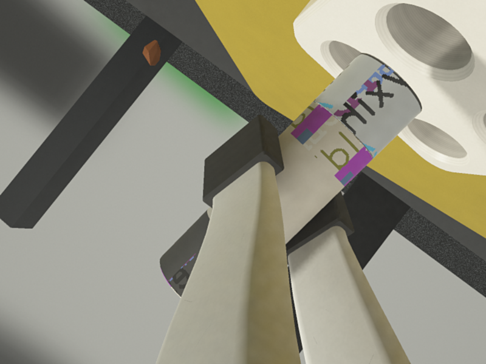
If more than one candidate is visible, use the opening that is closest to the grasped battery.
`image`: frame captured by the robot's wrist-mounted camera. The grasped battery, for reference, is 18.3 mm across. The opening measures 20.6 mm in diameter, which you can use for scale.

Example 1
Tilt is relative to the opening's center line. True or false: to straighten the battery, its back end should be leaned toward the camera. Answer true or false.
true
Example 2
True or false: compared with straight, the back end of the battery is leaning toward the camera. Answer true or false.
false
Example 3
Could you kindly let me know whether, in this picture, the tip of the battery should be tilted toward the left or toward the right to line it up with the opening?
The tip should be tilted toward the left.
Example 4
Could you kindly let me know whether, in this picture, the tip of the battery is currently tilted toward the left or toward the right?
The tip is tilted toward the right.
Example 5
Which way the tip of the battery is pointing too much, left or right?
It points too much to the right.
